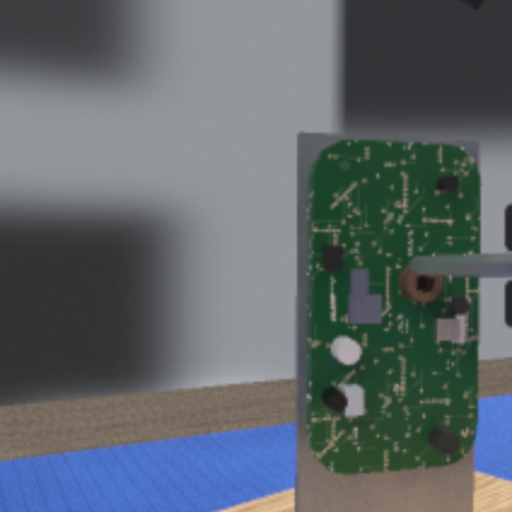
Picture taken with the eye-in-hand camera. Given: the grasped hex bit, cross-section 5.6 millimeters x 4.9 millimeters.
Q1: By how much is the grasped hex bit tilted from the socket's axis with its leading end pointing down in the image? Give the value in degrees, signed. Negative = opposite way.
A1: 1.9
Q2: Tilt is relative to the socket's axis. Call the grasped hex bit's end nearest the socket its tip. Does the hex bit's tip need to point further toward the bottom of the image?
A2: No
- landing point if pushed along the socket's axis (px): [414, 265]
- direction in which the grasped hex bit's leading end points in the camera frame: [-0.27, 0.00, 0.96]
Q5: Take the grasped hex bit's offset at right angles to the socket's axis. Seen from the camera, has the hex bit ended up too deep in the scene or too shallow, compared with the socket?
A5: Too shallow
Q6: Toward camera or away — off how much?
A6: 4.1 mm toward the camera.
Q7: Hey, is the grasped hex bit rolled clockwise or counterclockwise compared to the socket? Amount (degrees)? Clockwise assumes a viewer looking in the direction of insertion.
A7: Unclear from this view: probably between 13.0° clockwise and 20.0° counterclockwise. I'd look again from closer, or from another side.
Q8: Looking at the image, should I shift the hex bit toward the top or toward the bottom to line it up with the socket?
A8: Shift it toward the bottom of the image.
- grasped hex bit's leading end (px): [416, 265]
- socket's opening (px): [425, 283]
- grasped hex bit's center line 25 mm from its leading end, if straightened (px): [452, 268]
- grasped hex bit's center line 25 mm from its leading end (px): [452, 265]
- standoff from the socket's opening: 0.22 cm
